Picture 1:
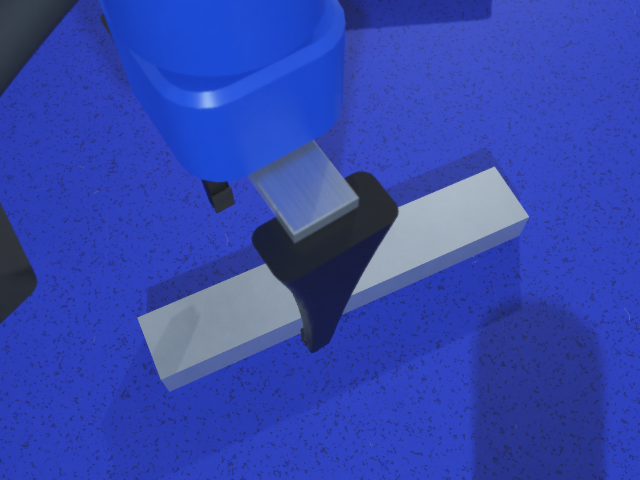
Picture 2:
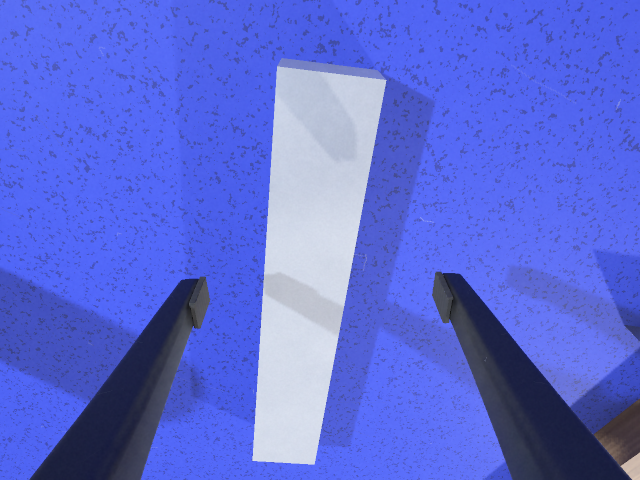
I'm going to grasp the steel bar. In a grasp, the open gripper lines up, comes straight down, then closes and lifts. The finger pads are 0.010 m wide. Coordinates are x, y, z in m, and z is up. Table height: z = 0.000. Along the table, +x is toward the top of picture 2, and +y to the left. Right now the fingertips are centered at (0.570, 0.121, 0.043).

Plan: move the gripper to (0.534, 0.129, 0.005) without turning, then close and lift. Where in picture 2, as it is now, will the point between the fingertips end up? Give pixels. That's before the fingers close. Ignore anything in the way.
(300, 299)

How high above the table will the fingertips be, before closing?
0.005 m

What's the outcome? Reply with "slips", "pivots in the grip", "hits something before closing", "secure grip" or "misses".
secure grip

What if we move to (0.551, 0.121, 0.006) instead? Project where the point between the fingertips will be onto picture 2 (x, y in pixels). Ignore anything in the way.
(319, 269)

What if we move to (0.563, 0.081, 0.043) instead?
(436, 299)
